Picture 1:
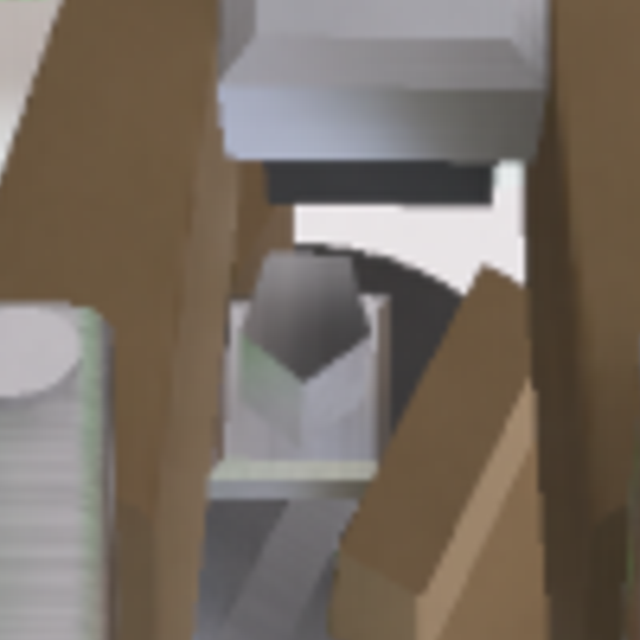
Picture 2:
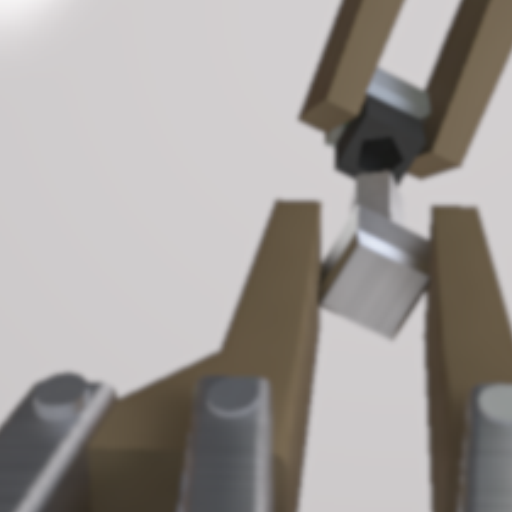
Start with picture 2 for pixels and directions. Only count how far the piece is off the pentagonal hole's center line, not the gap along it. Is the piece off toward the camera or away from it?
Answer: toward

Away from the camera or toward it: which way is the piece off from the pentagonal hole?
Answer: toward

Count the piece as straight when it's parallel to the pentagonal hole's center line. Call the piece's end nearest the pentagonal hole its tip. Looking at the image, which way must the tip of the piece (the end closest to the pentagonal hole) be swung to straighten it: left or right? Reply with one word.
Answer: left

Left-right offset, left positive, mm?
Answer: 1.0 mm

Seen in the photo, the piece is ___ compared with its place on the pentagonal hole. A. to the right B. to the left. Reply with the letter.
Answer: B
